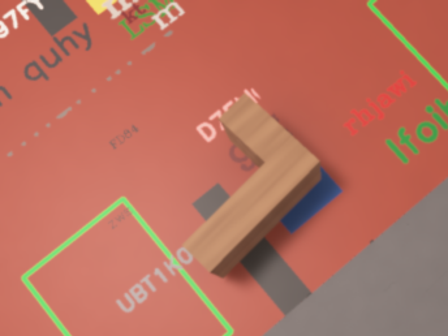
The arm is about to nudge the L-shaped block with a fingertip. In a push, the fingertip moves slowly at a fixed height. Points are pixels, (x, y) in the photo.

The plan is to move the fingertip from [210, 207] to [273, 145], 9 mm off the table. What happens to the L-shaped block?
It slides, and turns clockwise by about 25° (seen from above).
